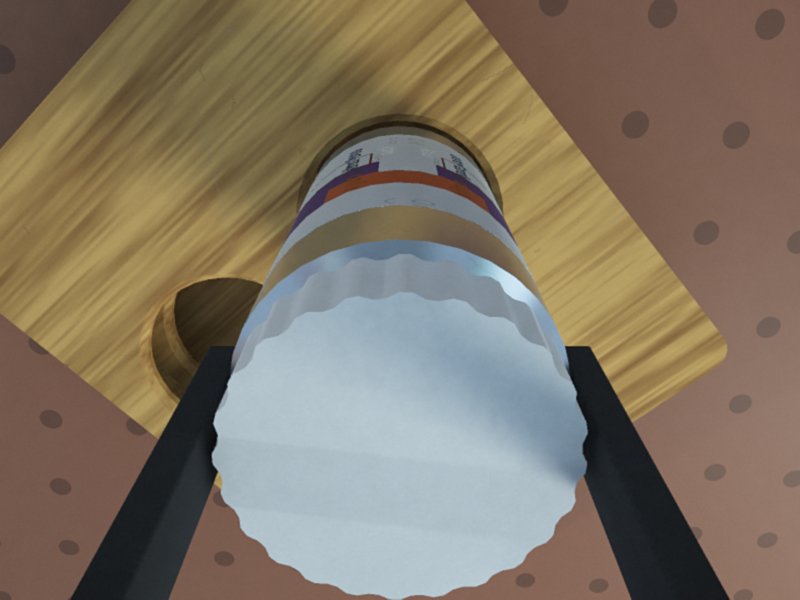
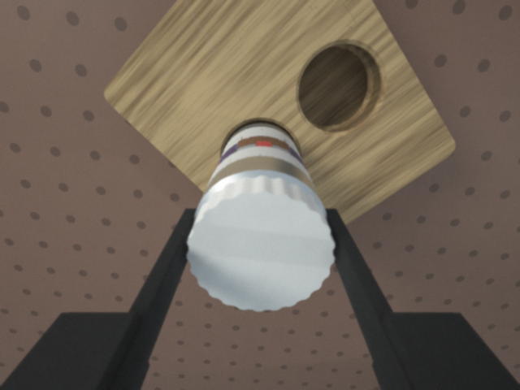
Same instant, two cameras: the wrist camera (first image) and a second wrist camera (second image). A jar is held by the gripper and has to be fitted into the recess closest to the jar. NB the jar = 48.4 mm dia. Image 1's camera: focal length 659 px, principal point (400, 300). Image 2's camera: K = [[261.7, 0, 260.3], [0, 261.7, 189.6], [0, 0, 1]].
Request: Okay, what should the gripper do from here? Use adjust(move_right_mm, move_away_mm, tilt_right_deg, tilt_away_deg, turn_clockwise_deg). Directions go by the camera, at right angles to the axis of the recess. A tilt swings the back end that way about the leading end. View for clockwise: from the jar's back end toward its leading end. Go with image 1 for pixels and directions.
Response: adjust(0.0, 0.3, 0, 0, 0)
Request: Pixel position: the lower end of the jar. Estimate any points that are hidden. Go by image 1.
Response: (399, 219)
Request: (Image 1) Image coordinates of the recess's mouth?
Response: (399, 219)
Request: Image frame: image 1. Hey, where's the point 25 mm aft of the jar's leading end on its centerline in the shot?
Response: (399, 251)
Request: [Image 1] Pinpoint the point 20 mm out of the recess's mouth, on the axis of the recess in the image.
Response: (400, 245)
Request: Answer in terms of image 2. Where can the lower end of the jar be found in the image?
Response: (260, 159)
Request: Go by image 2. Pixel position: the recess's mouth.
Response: (260, 159)
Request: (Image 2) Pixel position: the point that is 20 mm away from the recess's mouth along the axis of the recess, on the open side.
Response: (260, 169)
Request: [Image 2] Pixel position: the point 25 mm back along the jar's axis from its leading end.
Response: (260, 173)
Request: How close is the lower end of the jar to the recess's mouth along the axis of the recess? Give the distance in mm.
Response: 0 mm
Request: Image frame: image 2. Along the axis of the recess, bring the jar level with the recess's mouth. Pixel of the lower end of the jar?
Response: (260, 159)
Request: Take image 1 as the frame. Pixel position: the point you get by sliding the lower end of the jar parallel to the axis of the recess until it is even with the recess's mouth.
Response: (399, 218)
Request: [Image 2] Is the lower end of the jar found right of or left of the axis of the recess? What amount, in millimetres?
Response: 0 mm
